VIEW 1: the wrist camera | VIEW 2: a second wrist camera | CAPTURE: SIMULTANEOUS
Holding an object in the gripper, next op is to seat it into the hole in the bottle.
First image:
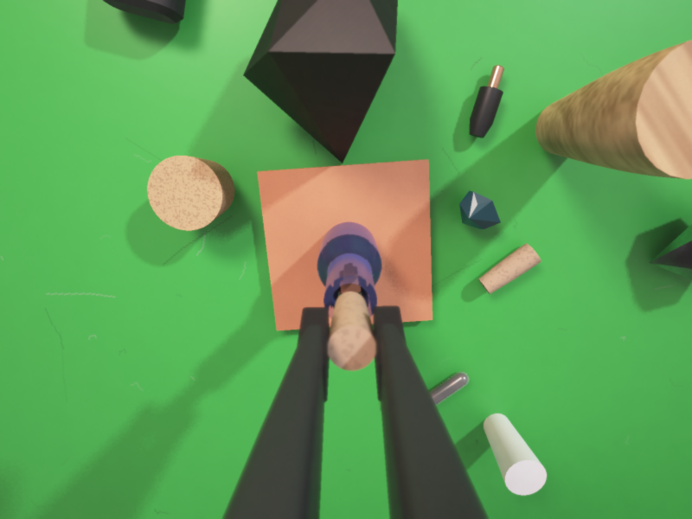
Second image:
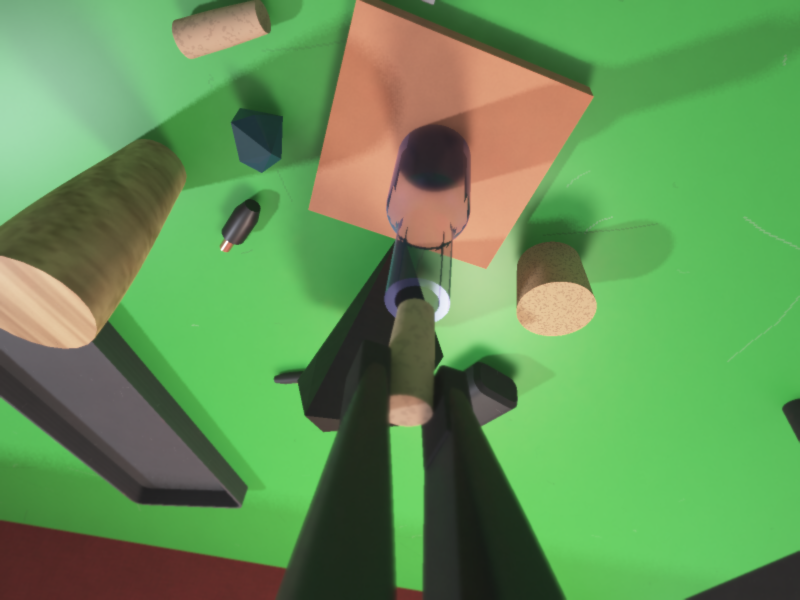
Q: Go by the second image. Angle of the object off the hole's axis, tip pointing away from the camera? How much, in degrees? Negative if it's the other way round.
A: 0
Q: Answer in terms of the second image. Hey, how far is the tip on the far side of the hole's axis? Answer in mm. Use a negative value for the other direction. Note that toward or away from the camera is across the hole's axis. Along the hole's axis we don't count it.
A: -0.3
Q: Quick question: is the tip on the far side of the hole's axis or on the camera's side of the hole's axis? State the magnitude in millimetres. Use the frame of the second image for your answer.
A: camera's side, 0.3 mm
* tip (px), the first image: (350, 306)
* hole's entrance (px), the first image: (350, 301)
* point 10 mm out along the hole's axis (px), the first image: (350, 312)
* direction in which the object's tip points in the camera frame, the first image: [-0.01, -0.24, 0.97]
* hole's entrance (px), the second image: (417, 302)
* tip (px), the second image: (416, 312)
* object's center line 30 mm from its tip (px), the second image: (404, 408)
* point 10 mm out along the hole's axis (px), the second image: (413, 329)
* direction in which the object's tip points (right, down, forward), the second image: [0.10, -0.70, 0.71]
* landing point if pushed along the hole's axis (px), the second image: (417, 301)
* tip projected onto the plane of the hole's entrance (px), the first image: (350, 301)
